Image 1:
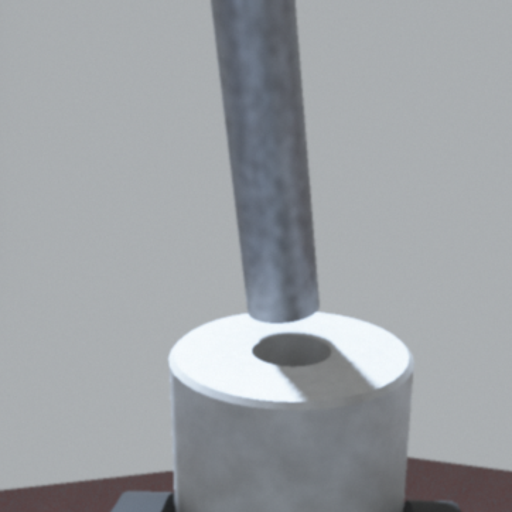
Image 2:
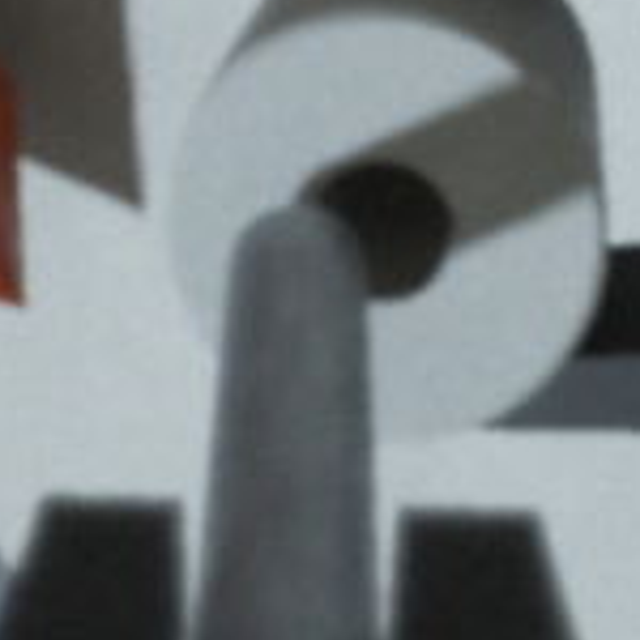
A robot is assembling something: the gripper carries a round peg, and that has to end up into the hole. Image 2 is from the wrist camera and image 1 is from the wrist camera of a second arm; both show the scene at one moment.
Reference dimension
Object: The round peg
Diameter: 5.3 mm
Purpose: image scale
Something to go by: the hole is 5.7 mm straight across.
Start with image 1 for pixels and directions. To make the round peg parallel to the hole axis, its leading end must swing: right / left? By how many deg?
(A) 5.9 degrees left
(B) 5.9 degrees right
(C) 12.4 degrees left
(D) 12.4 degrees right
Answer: A
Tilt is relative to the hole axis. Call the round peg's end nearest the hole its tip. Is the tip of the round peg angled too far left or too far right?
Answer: Too far right
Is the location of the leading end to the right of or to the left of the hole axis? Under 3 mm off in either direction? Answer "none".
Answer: none
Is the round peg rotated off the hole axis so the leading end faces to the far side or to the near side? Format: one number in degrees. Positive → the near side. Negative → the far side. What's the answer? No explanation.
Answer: -4.2
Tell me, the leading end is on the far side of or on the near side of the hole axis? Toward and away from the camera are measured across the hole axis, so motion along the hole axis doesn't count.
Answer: Far side
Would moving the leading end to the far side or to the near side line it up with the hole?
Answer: Near side
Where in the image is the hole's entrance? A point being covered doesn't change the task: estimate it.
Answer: [291, 350]
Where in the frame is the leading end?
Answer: [283, 308]
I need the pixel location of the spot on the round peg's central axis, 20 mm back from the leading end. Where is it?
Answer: [255, 22]
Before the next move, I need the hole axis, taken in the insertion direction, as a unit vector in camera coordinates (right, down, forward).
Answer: [-0.01, 0.93, 0.37]
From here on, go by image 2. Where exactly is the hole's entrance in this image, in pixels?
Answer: [381, 232]
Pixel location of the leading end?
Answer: [297, 271]
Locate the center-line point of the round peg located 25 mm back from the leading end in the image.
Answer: [287, 593]
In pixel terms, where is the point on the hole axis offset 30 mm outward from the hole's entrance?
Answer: [308, 525]
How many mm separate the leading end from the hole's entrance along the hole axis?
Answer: 2.1 mm
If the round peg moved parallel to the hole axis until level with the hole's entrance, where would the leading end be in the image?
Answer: [302, 256]
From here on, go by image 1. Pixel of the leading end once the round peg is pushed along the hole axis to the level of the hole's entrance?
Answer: [283, 334]
